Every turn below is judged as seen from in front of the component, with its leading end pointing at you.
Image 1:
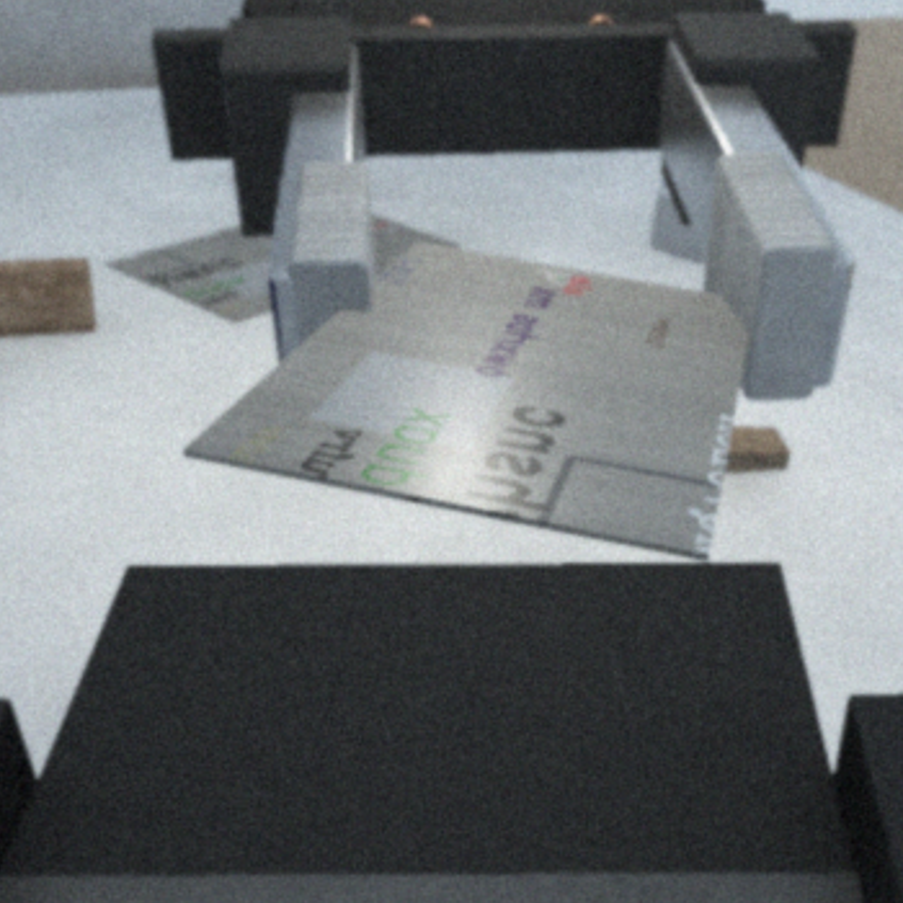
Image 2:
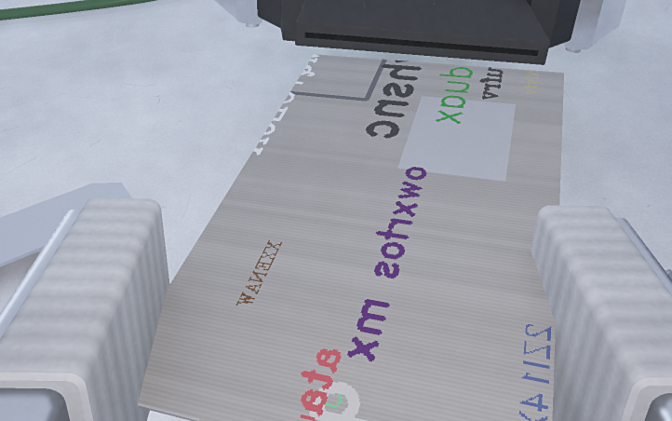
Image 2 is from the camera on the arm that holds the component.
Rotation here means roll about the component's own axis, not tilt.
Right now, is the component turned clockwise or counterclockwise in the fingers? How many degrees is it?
7 degrees clockwise

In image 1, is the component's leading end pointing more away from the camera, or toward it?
toward

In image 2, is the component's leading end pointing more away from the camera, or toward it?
away
